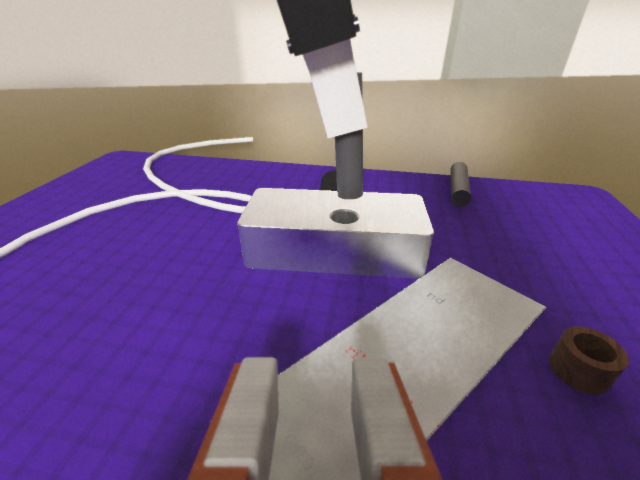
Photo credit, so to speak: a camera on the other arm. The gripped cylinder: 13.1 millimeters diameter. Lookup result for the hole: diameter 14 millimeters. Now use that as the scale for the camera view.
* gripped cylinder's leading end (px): x=350, y=194
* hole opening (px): x=344, y=216
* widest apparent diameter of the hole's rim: 27 px
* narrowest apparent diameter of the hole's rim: 13 px
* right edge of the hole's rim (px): x=357, y=216
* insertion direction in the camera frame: [0.00, 0.83, 0.56]
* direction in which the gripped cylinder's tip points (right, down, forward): [0.07, 0.86, 0.50]
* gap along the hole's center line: 11.3 mm
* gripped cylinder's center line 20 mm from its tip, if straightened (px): x=352, y=156
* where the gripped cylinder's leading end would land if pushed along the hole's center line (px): x=349, y=213
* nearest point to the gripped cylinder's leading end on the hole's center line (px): x=345, y=196

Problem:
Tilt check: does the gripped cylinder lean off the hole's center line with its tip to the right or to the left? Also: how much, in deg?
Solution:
4.5° right

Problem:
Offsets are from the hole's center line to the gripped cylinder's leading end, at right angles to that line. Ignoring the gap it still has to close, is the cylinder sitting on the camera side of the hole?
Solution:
No
